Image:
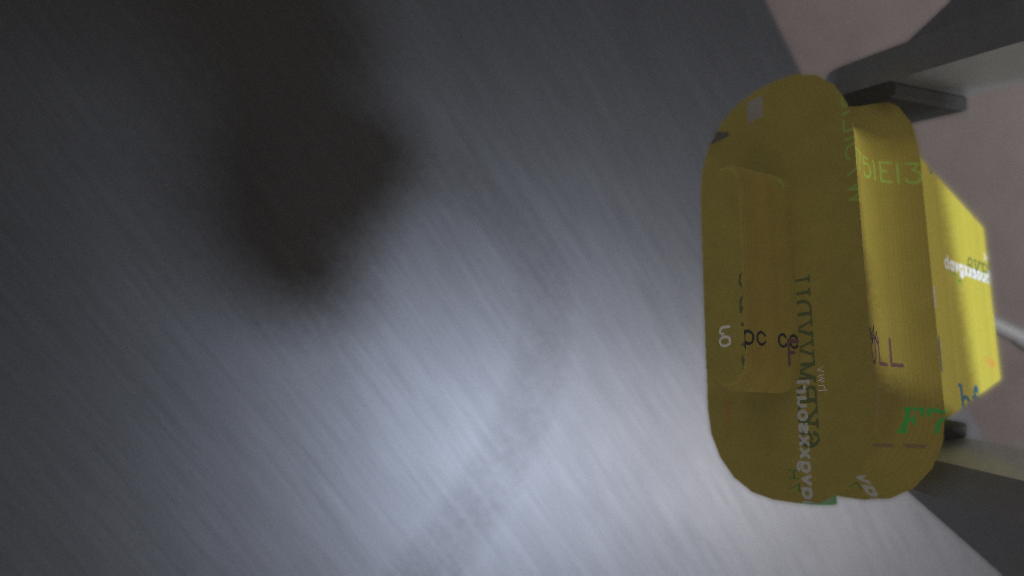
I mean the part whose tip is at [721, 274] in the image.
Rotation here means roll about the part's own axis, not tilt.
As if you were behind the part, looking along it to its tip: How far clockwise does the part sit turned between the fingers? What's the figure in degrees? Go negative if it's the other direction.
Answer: 9
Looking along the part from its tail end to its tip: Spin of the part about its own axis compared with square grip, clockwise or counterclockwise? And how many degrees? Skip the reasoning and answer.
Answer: Clockwise, 9°
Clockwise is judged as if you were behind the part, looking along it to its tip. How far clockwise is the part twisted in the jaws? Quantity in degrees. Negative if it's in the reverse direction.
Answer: 9
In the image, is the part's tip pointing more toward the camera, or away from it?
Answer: Toward
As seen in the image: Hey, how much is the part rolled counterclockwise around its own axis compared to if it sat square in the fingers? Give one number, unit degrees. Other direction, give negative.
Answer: 9
